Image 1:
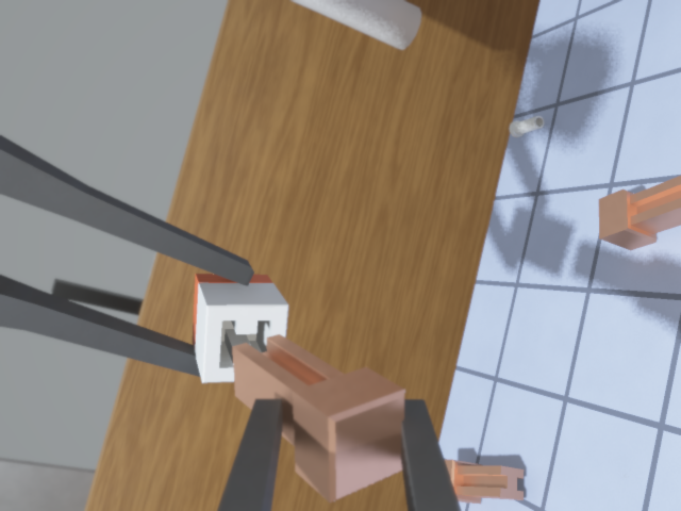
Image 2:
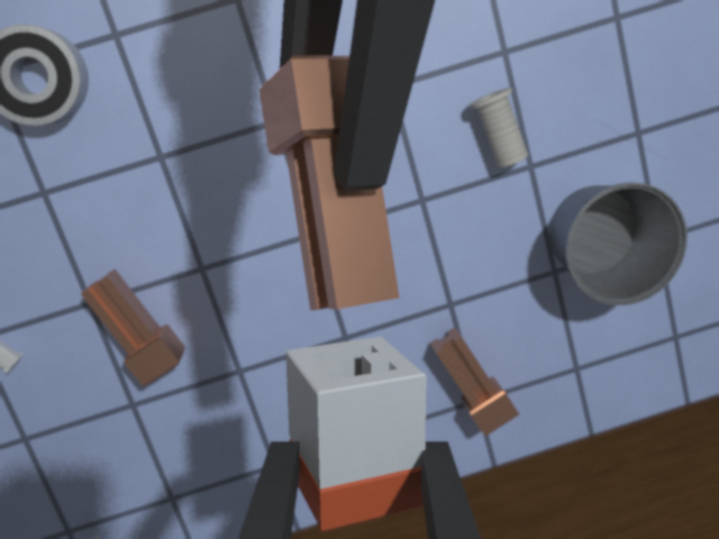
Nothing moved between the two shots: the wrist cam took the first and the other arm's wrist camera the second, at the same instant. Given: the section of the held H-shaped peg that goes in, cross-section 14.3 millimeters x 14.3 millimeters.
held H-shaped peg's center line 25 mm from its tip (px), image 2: [335, 187]
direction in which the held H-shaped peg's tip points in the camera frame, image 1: [-0.58, -0.22, 0.79]
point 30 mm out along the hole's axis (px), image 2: [351, 224]
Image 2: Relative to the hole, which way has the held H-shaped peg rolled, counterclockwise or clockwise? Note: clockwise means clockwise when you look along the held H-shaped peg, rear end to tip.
counterclockwise
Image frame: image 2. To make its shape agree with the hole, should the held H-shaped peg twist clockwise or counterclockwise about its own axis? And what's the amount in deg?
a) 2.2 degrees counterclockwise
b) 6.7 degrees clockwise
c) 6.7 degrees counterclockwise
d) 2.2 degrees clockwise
b
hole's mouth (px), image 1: [245, 344]
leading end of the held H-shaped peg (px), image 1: [257, 364]
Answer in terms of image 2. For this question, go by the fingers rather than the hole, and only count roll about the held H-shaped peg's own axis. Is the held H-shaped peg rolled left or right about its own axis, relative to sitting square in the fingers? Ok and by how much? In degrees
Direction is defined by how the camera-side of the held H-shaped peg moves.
1.0 degrees right
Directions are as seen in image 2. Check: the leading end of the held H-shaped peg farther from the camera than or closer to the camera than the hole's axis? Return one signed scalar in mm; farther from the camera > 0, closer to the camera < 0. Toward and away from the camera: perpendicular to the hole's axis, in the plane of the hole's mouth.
1
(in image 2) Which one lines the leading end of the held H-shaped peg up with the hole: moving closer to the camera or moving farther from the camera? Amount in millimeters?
1 mm closer
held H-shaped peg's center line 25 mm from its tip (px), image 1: [307, 400]
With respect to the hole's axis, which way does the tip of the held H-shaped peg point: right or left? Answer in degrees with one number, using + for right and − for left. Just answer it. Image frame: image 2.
8.1
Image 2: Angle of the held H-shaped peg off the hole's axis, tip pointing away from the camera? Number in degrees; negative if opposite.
-15.6
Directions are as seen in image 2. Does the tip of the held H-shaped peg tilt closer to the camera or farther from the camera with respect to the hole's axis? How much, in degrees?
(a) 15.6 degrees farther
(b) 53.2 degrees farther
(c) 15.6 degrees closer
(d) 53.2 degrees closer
c
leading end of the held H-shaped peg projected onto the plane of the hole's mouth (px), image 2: [354, 359]
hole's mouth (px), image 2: [352, 361]
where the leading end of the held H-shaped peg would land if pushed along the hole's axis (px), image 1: [249, 346]
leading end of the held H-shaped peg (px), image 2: [353, 304]
